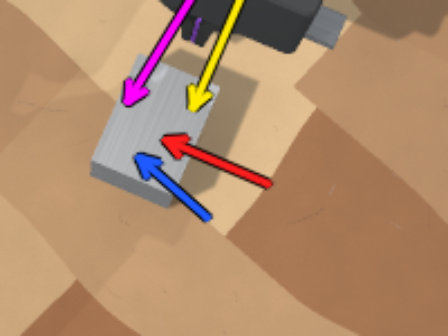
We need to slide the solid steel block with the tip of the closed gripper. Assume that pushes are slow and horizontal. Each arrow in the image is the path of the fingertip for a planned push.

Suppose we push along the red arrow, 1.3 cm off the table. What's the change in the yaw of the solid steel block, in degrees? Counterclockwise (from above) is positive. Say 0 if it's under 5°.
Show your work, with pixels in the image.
The push goes from (268, 183) to (165, 140).
In the image, it goes mostly left.
The center of mass is at (153, 132).
The push's line passes through the center of mass.
Pushing left, through the center of mass, slides it with almost no turn.
Answer: 0
